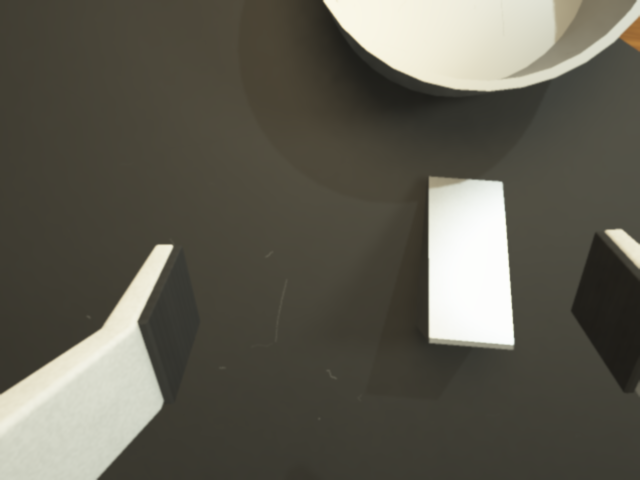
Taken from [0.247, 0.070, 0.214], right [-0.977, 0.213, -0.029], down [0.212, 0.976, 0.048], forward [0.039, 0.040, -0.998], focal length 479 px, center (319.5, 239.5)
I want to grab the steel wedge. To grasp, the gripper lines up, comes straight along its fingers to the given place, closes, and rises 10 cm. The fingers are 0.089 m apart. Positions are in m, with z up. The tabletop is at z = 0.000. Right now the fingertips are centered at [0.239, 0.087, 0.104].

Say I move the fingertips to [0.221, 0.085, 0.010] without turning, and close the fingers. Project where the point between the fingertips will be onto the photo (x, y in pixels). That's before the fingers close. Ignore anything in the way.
[402, 236]

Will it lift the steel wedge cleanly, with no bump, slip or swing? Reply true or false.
true
